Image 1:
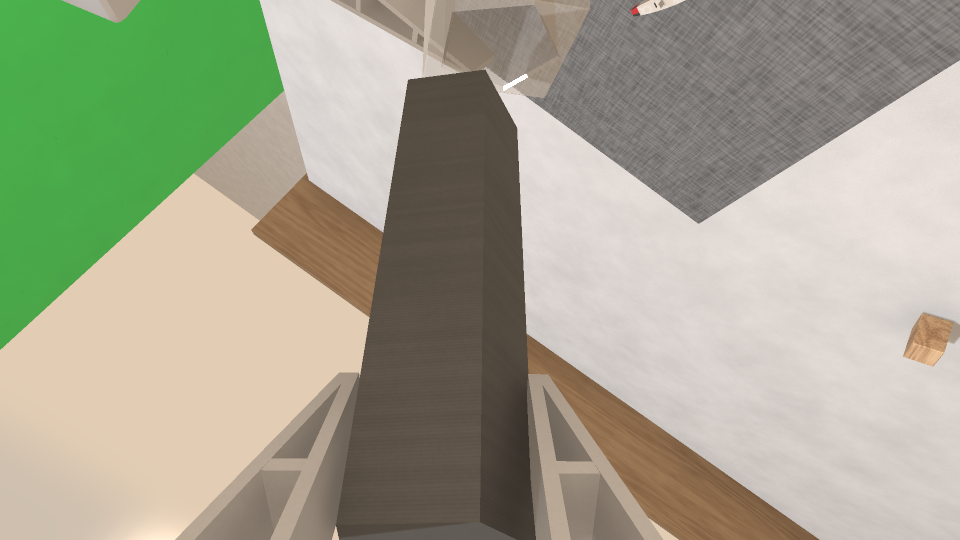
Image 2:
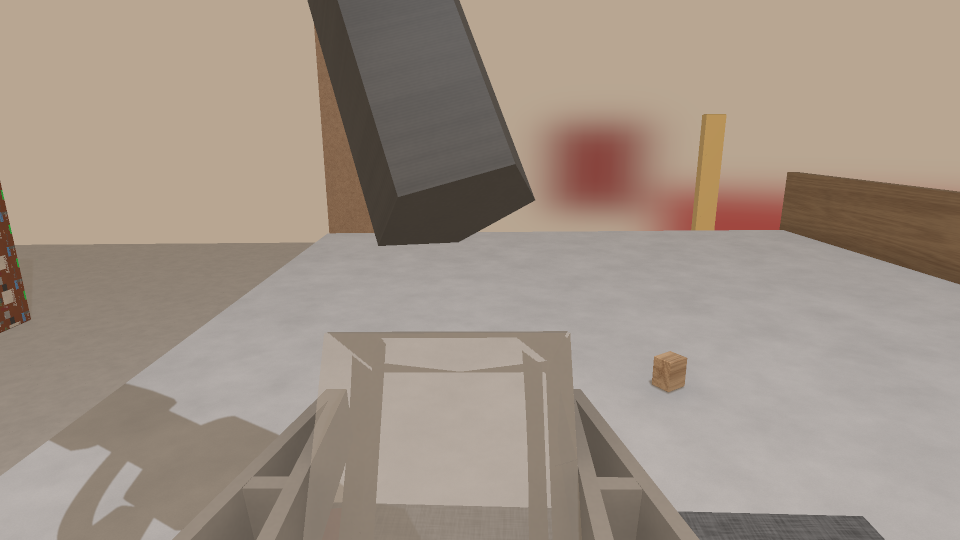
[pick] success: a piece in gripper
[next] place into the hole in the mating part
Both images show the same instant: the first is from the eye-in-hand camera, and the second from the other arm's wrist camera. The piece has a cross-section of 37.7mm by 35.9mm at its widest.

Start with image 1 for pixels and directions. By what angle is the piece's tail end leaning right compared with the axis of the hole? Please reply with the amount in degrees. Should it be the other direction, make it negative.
-1
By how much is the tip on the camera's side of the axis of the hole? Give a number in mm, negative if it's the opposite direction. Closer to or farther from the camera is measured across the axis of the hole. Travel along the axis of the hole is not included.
1.8
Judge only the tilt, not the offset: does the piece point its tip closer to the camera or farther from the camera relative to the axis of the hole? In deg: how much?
19° farther
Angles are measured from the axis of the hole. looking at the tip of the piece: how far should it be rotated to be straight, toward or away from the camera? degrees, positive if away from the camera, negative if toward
-19°
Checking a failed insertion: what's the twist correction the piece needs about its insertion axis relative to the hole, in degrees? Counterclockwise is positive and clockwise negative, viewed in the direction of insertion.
-3°
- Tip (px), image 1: (456, 119)
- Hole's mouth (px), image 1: (498, 49)
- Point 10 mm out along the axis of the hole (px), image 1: (499, 74)
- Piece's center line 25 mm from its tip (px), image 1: (452, 172)
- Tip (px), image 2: (458, 212)
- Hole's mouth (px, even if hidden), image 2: (455, 355)
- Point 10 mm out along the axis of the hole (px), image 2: (455, 312)
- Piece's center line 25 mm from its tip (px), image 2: (425, 116)
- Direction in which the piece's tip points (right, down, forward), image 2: [0.31, 0.92, -0.26]
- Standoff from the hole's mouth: 28.7 mm
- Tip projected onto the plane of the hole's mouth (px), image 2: (455, 342)
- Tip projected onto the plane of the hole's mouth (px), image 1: (457, 45)
